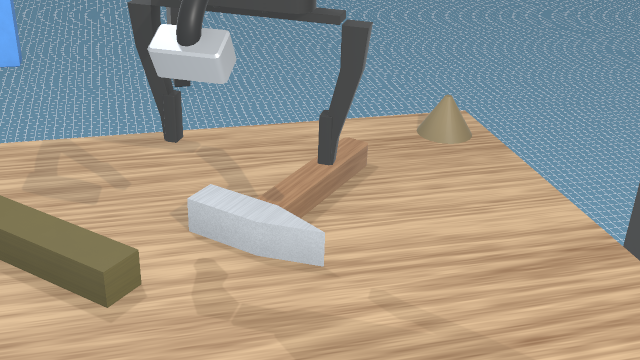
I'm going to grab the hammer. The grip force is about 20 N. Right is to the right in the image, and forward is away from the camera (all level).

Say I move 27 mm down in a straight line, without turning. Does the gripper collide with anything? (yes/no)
no
